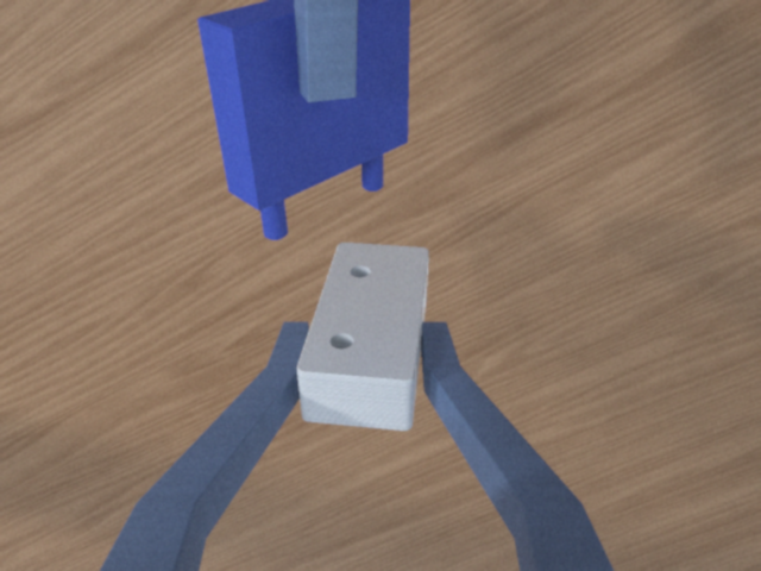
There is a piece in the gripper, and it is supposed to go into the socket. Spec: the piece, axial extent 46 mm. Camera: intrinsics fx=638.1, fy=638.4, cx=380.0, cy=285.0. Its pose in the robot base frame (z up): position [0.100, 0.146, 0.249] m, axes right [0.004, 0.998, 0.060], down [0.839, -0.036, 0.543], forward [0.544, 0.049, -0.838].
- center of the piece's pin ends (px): [327, 210]
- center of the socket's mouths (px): [351, 303]
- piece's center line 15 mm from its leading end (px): [322, 150]
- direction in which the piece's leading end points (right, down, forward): [0.01, 0.78, 0.62]
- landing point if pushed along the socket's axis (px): [332, 302]
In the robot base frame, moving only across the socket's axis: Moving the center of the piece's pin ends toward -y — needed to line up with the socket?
no
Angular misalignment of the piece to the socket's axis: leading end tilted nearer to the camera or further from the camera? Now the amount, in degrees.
further, 3°
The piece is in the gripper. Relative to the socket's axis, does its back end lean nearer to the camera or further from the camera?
nearer
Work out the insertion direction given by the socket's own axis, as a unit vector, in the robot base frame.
[1.00, 0.00, -0.05]
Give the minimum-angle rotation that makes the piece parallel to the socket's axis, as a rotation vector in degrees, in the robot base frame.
[0, -3, -1]
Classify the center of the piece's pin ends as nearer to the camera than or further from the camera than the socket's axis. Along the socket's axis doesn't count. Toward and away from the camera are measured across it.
further
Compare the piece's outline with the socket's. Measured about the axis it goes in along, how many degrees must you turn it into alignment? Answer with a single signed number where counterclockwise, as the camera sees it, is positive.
+39 degrees
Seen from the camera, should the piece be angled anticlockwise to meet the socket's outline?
Yes
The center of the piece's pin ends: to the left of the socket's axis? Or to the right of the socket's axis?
left
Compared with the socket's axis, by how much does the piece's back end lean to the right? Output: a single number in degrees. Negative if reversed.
-1
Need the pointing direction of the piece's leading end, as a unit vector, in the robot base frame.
[1.00, 0.01, -0.09]
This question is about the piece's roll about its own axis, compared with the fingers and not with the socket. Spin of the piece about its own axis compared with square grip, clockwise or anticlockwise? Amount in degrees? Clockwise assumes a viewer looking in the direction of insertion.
anticlockwise, 24°
